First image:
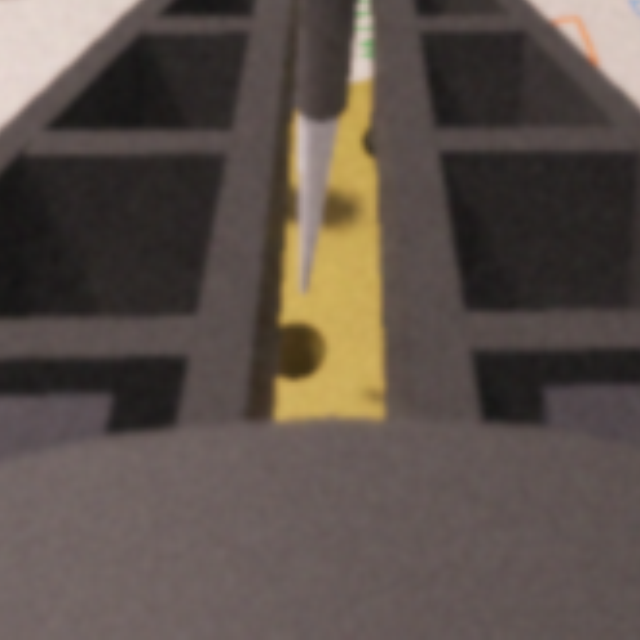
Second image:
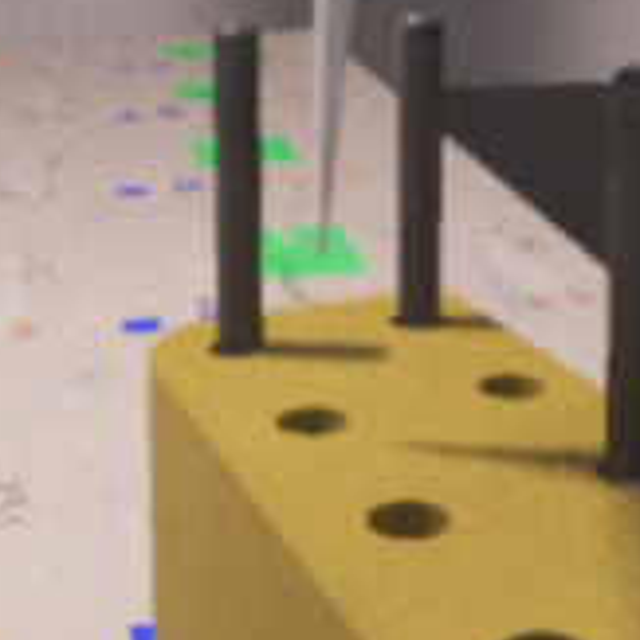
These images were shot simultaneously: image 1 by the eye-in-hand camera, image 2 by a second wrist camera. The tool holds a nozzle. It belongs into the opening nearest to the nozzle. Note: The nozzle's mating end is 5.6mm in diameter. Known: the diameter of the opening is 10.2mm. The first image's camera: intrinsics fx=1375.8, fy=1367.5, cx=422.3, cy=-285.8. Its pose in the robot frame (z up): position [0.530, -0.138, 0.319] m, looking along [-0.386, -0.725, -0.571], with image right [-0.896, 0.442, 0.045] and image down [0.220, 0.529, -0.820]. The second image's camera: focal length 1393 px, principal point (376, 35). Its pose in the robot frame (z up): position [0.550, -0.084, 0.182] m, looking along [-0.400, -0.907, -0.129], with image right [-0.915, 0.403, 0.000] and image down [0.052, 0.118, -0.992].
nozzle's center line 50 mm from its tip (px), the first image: (323, 67)
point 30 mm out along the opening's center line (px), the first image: (294, 240)
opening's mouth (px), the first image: (295, 350)
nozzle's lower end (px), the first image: (304, 291)
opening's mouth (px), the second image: (311, 421)

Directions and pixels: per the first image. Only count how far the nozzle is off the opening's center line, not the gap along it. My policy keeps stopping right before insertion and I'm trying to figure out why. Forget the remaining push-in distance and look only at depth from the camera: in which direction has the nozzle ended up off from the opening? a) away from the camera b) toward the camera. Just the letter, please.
b

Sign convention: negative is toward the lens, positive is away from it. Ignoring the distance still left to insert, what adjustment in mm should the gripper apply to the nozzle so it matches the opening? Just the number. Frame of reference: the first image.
5.0
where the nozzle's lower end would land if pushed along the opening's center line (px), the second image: (322, 435)
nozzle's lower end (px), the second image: (321, 258)

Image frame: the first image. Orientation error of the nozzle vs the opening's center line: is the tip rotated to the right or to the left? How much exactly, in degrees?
left, 3°
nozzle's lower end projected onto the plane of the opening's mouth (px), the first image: (305, 379)
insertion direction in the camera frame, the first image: [-0.04, 0.82, 0.57]
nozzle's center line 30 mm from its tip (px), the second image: (332, 34)
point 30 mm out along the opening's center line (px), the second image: (310, 209)

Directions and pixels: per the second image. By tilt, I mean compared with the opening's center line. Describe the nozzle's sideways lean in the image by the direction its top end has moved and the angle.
Right, 3°
